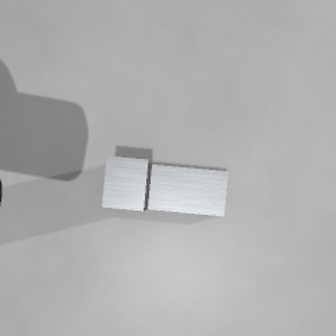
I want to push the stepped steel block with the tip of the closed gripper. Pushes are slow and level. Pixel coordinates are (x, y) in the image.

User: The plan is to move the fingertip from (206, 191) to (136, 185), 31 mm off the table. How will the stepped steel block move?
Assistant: It slides along with almost no turn.
